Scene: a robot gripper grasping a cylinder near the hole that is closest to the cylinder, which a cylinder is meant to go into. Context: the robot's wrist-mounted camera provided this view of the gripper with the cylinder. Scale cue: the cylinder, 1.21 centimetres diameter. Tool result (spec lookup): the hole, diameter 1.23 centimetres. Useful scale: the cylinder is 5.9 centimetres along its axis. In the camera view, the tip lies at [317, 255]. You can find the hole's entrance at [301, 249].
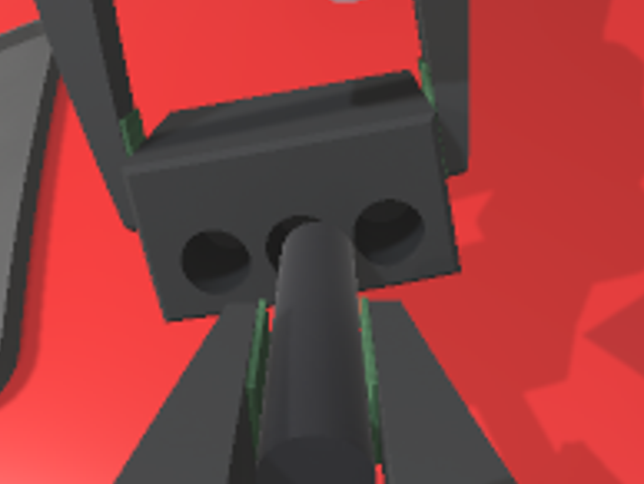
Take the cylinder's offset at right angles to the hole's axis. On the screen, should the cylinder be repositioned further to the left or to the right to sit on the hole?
It should be repositioned further to the left.

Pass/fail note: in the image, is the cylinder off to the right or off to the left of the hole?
Off to the right

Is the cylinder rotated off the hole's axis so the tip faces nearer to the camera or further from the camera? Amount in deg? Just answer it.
0 degrees
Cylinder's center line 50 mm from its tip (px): [315, 430]
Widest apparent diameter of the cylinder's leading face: 72 px
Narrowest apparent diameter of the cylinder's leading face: 65 px
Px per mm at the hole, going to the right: 5.9
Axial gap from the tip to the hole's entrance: 2.5 mm
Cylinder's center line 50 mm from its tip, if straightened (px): [315, 430]
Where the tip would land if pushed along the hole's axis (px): [317, 249]
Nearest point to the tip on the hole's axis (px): [301, 254]
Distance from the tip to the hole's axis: 2.8 mm
